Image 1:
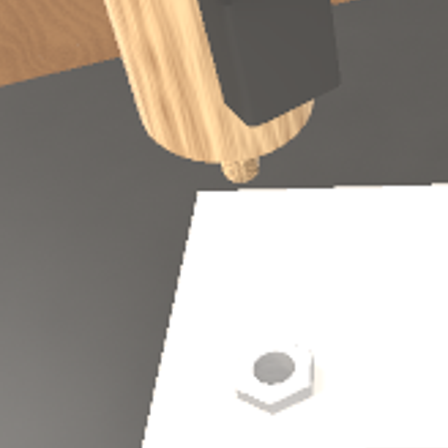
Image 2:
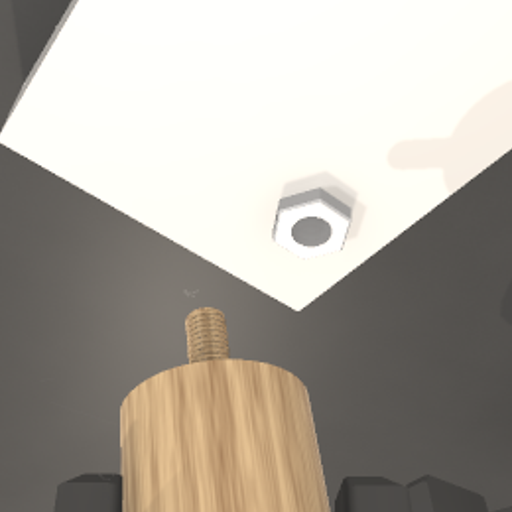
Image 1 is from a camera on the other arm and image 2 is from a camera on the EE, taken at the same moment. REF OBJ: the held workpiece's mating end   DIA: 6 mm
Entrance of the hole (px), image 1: (273, 367)
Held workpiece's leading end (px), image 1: (241, 169)
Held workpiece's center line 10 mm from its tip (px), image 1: (232, 125)
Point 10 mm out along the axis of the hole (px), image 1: (266, 330)
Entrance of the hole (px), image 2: (311, 232)
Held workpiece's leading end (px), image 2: (205, 318)
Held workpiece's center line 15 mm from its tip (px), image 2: (214, 406)
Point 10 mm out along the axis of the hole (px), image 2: (311, 271)
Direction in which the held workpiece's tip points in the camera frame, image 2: [-0.11, -0.80, 0.59]
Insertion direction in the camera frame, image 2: [0.07, -0.75, 0.65]
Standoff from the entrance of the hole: 29.4 mm
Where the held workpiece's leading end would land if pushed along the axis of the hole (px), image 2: (221, 191)
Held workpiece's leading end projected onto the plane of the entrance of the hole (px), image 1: (265, 293)
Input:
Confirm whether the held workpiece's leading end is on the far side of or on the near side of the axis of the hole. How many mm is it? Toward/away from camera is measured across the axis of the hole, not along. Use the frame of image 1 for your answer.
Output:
18.5 mm to the far side
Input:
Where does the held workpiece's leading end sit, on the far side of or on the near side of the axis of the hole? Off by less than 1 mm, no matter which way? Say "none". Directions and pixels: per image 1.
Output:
Far side
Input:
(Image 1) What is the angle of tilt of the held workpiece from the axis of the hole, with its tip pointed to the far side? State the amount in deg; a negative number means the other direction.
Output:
11
